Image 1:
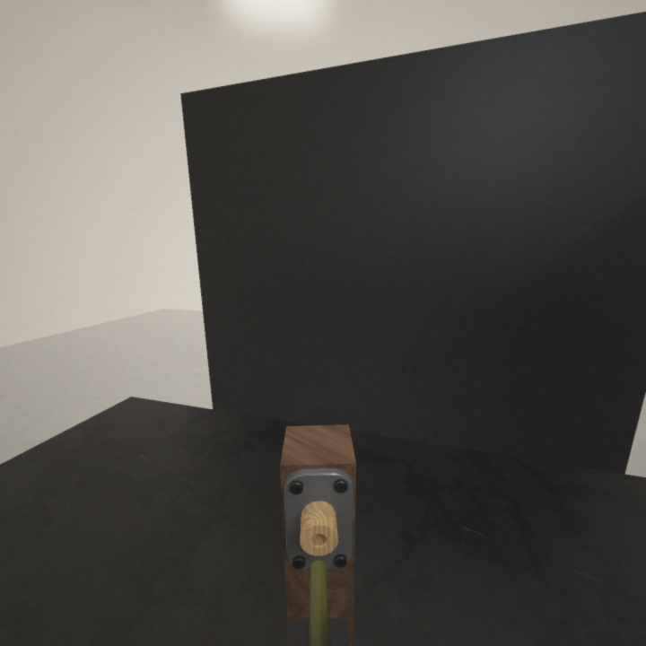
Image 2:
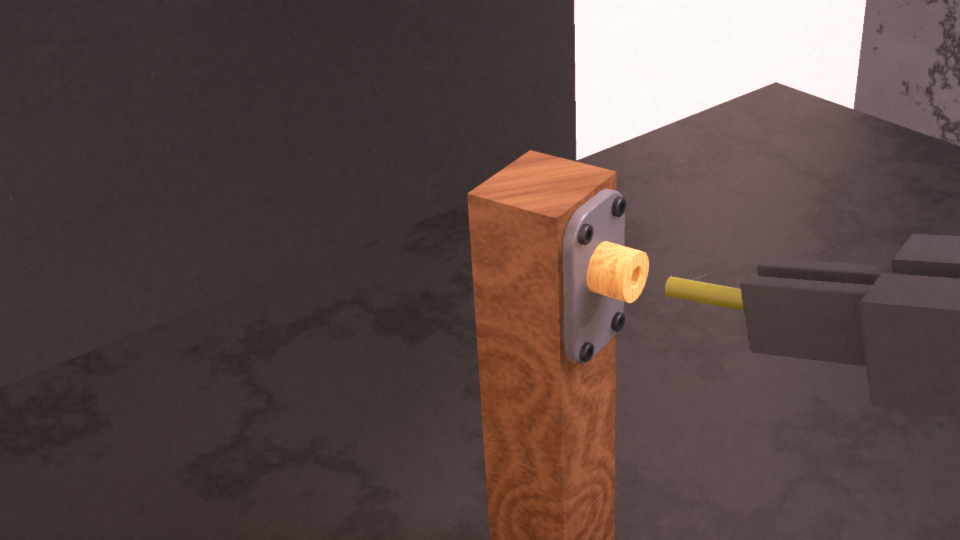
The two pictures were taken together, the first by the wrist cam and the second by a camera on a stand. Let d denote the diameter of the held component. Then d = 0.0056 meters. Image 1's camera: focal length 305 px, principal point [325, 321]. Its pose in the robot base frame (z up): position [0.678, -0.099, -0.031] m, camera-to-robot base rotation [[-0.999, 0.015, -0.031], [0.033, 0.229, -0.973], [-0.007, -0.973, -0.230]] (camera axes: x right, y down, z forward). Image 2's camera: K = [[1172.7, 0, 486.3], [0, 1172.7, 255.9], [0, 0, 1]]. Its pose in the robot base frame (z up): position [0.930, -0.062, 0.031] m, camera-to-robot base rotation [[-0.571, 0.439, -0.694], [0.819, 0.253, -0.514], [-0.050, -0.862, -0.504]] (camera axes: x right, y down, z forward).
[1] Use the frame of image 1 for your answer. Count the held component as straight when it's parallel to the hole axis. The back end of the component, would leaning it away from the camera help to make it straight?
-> Yes
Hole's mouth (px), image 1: [319, 540]
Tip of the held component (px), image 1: [318, 567]
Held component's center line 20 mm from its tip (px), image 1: [318, 628]
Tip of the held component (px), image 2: [669, 286]
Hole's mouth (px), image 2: [636, 277]
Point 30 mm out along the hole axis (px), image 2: [734, 306]
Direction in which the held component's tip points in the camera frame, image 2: [-0.81, -0.15, 0.57]
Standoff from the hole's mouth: 0.0107 m
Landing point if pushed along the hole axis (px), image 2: [635, 276]
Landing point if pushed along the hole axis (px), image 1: [317, 539]
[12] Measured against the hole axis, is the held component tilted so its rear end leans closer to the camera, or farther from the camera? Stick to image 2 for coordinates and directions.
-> Closer
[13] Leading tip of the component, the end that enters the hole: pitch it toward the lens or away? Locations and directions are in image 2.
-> Toward the lens
